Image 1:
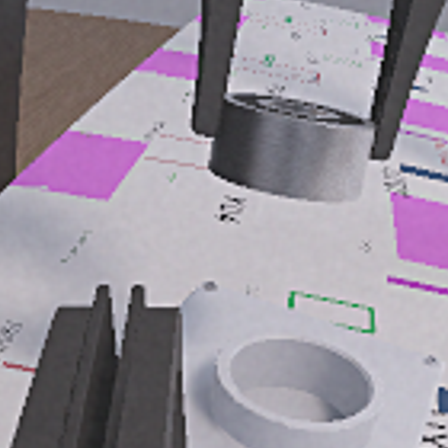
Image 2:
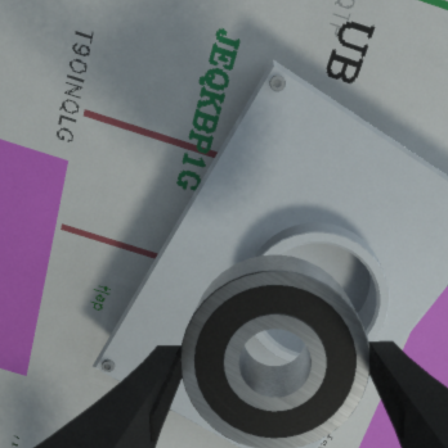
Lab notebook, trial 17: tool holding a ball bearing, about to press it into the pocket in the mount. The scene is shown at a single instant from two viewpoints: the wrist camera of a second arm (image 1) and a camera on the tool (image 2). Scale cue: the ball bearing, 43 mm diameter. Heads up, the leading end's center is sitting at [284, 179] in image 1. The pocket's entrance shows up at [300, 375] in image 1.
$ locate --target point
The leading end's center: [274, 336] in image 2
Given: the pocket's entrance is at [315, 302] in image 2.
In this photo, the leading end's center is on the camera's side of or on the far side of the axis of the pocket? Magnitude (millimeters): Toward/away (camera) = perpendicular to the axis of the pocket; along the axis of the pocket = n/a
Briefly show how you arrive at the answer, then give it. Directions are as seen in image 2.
Image 2: leading end at [274, 336], pocket at [315, 302]
Image 1: leading end at [284, 179], pocket at [300, 375]
Let g be the gap along the axis, d the offset away from image 2's camera, and s the offset to the right in image 2
s ≈ -12.6 mm
In image 2 it looks 7.8 mm out along the axis: 0.38 g + 0.92 d + 0.07 s = 7.8
In image 1 it looks 51.6 mm out along the axis: 0.84 g - 0.5 d + 0.22 s = 51.6
Solving: g = 56.5 mm, d = -13.9 mm
=> camera's side, 13.9 mm
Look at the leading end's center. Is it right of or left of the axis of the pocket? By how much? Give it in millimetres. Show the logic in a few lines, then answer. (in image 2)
Leading end at [274, 336], pocket at [315, 302]
Gap along the axis ≈ 56.8 mm
Pushed straight in, it lands at [279, 266]
Its miss has a component of 35.8 px left
Scale that way ≈ 2.83 px/mm
Offset = 35.8 / 2.83 = 12.7 mm
=> left, 12.7 mm
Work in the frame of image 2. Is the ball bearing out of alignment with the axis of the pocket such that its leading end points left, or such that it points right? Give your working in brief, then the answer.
Leading end at [274, 336]
20 mm back along its center line: [275, 363]
If it were straight, that would be at [271, 374]
The difference has a component of 3.6 px right
At about 4.42 px/mm, that's 3.6 / 4.42 = 0.8 mm
Its rear end leans asin(0.8 / 20) = 2° that way, so its leading end points left
=> left
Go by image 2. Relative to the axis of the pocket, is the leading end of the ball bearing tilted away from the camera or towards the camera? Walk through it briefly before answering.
If it were straight, the ball bearing would be seen about 25° from end-on
It's seen about 18° from end-on
Its rear end leans 25 - 18 = 7° towards the camera, so its leading end points away from the camera
=> away
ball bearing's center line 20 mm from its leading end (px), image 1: [298, 109]
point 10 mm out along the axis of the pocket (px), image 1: [307, 347]
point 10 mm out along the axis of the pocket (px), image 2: [317, 313]
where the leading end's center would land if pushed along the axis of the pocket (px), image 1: [250, 349]
